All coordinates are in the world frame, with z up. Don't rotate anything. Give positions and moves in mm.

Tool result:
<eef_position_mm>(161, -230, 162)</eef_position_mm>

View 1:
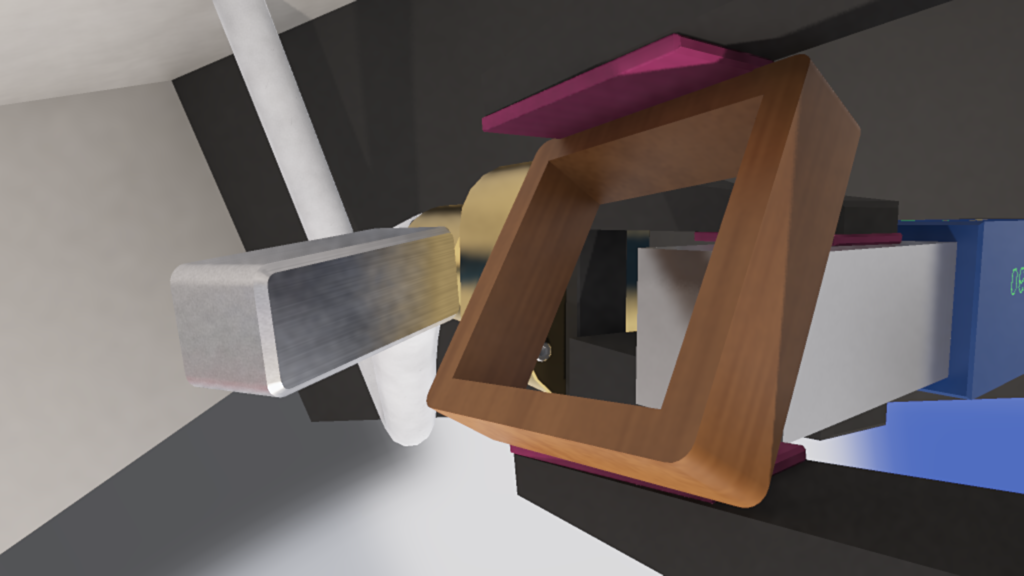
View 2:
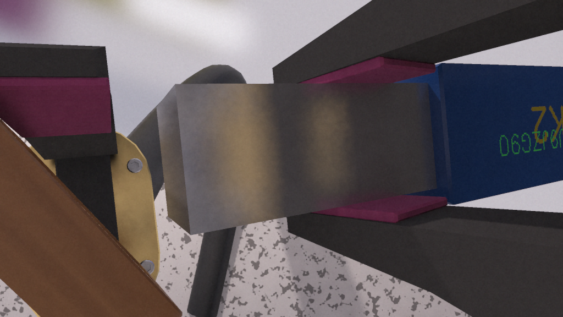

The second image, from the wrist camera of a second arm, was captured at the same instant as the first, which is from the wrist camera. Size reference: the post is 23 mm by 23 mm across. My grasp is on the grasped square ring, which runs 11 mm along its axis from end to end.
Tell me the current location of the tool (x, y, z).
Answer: (161, -230, 162)
